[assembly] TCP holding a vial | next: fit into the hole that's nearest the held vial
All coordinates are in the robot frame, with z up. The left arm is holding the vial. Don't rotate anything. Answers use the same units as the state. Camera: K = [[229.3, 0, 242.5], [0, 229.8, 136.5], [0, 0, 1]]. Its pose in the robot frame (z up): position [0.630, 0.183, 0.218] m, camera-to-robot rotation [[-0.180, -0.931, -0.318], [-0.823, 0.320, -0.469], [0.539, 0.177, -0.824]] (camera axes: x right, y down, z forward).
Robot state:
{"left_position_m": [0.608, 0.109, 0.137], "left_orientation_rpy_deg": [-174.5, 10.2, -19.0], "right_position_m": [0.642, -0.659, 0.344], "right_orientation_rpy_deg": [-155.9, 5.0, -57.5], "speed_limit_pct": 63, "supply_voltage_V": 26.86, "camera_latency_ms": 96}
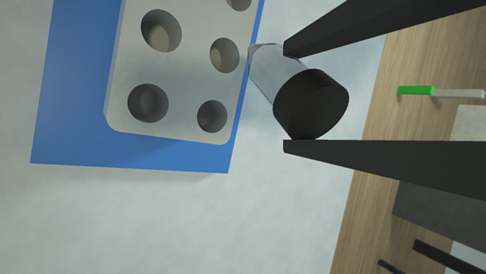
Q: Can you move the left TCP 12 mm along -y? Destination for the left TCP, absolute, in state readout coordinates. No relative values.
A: [0.608, 0.097, 0.137]
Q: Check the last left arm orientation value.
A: [-174.5, 10.2, -19.0]
